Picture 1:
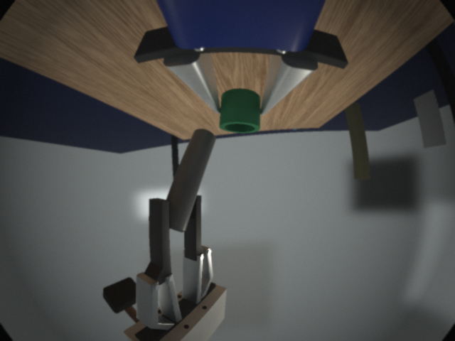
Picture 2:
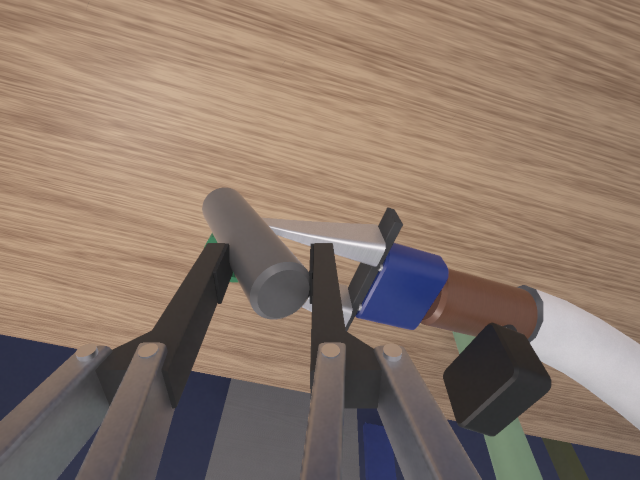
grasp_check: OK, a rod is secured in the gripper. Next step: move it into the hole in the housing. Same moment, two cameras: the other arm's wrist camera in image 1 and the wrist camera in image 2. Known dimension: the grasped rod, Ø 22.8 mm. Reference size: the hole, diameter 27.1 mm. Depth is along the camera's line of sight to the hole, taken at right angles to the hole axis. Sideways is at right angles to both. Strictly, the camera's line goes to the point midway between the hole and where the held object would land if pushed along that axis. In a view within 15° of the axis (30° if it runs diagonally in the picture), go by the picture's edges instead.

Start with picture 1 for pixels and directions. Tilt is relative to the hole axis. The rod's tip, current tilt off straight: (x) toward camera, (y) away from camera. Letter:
y
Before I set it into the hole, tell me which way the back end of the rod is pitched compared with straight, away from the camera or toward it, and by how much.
Toward the camera by 23°
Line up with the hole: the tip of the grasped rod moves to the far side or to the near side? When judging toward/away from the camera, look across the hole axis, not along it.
Near side
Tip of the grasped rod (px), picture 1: (205, 134)
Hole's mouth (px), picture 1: (239, 128)
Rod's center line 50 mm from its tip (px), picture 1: (186, 182)
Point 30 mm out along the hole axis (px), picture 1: (237, 162)
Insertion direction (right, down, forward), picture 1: [0.06, -1.00, 0.01]
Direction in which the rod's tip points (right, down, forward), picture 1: [0.25, -0.88, 0.39]
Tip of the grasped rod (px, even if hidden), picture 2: (223, 206)
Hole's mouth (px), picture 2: (233, 258)
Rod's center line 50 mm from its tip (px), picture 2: (250, 245)
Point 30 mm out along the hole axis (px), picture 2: (221, 288)
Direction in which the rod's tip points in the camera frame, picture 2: [-0.44, -0.40, 0.81]
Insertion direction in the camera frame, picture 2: [0.00, -0.48, 0.88]
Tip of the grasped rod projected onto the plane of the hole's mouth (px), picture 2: (225, 203)
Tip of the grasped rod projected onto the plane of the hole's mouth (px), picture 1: (205, 130)
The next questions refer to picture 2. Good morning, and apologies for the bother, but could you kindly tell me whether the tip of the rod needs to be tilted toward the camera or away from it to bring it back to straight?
Toward
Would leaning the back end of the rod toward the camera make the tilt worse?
Yes
